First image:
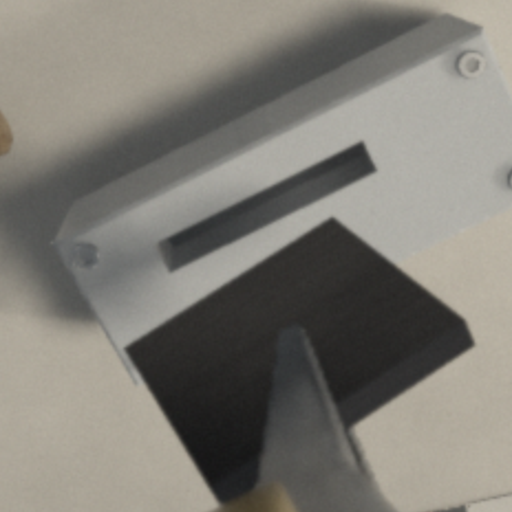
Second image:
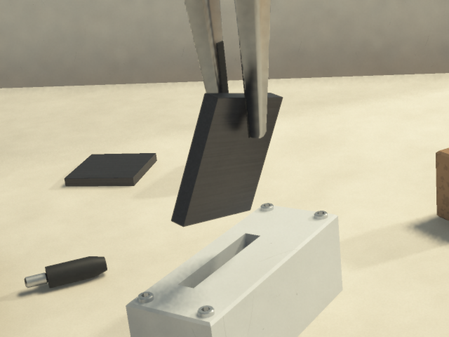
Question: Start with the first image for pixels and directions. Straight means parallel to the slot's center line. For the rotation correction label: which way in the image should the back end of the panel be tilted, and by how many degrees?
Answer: Left, 20°
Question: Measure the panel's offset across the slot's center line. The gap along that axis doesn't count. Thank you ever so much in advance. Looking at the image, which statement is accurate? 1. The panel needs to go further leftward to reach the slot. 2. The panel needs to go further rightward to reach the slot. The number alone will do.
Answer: 2
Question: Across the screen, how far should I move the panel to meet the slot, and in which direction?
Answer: 8 mm to the right
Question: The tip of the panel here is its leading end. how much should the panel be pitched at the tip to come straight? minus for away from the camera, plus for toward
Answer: -9°
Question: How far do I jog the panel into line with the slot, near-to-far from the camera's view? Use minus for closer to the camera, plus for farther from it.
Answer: -10 mm
